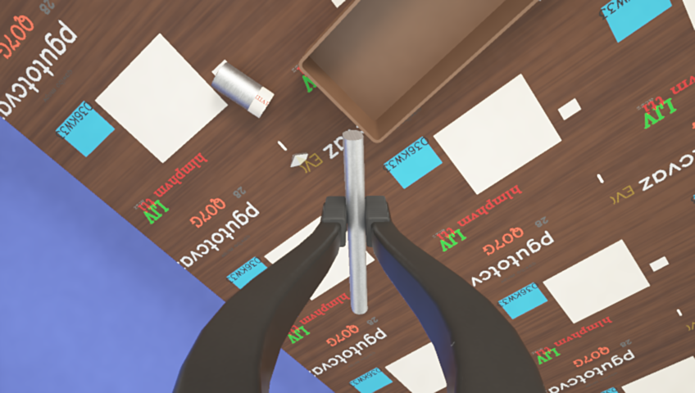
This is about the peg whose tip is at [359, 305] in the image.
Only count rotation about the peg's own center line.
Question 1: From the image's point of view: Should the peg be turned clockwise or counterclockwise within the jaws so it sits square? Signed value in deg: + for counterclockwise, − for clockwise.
-10
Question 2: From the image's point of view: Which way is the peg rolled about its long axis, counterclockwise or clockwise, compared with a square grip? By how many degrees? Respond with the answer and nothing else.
Counterclockwise, 10 degrees
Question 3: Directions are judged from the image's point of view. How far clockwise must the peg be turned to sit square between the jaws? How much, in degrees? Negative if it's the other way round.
10
